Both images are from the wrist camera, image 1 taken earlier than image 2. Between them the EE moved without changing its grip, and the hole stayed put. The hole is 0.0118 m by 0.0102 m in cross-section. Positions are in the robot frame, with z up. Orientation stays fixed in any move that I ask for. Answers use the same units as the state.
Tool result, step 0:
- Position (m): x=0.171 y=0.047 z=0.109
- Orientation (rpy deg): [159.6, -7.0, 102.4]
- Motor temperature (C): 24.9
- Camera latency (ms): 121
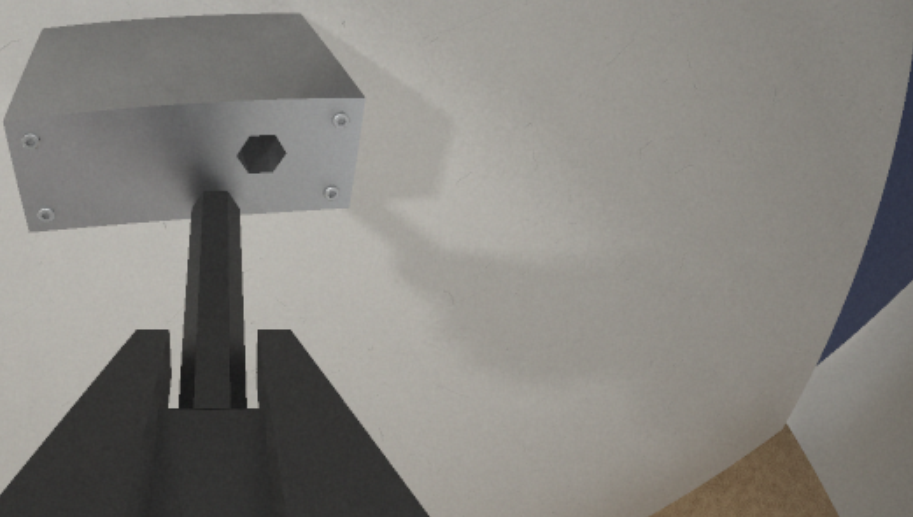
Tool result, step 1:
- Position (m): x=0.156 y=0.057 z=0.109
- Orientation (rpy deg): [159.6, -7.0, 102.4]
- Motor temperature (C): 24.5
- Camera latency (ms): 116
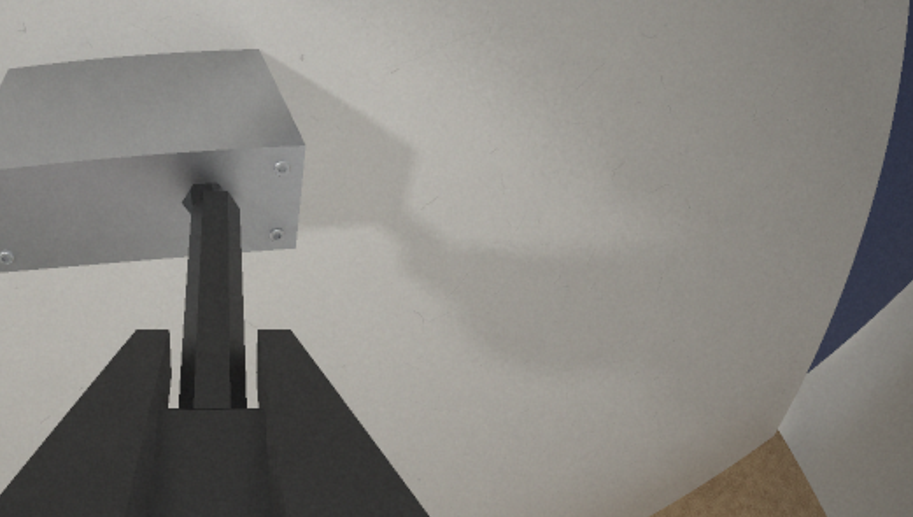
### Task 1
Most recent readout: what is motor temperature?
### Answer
24.5 C
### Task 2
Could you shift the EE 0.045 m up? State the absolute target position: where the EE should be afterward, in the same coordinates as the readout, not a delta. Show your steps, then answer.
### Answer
Now at x=0.156 y=0.057 z=0.109
Move by x=0.000 y=0.000 z=0.045
x: 0.156 + 0.000 = 0.156
y: 0.057 + 0.000 = 0.057
z: 0.109 + 0.045 = 0.154
Answer: x=0.156 y=0.057 z=0.154
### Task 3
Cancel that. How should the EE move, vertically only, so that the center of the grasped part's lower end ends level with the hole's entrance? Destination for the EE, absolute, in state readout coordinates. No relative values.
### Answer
x=0.156 y=0.057 z=0.107
